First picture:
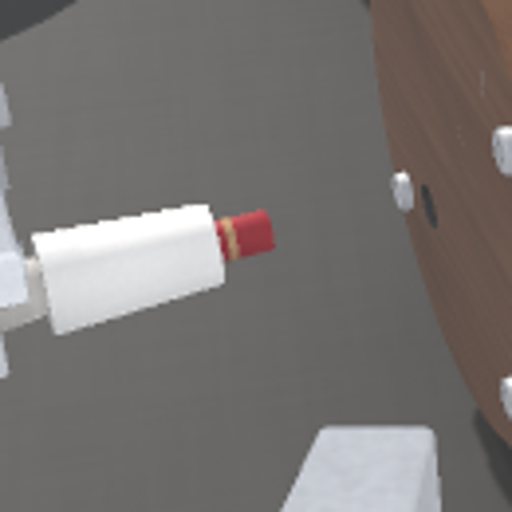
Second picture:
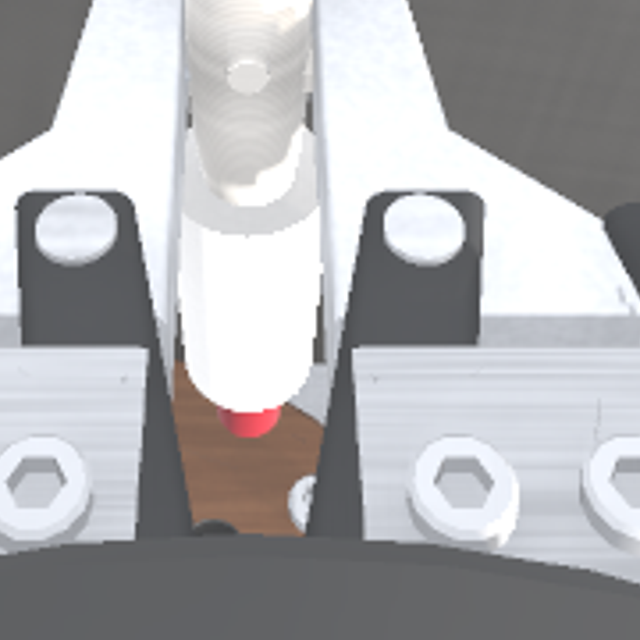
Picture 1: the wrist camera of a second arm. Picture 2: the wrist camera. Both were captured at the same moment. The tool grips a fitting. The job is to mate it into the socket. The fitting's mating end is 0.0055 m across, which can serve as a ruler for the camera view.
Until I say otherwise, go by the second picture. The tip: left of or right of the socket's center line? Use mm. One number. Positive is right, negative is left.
3.2
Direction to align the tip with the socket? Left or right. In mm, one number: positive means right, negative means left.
-3.2
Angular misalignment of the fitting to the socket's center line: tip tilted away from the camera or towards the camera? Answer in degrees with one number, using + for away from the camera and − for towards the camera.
0
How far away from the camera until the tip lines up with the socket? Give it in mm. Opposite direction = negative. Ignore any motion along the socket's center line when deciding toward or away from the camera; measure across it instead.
0.1
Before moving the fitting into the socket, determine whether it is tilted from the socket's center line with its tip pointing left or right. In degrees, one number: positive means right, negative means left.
0
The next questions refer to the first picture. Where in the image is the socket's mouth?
(429,207)
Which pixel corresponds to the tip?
(269,230)
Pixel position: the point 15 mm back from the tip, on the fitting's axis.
(153,258)
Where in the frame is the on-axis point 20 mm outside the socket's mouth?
(281,243)
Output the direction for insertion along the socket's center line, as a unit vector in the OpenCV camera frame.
[0.90, -0.21, 0.38]
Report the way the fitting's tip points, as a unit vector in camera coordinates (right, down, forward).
[0.90, -0.21, 0.39]
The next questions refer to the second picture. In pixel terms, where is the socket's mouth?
(212,552)
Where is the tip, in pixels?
(248,409)
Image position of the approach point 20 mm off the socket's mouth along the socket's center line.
(211,414)
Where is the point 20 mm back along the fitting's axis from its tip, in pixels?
(248,248)
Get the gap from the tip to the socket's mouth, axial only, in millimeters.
20.8
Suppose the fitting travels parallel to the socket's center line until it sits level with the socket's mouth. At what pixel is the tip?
(246,553)
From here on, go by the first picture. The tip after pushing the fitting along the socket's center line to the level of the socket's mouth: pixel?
(421,192)
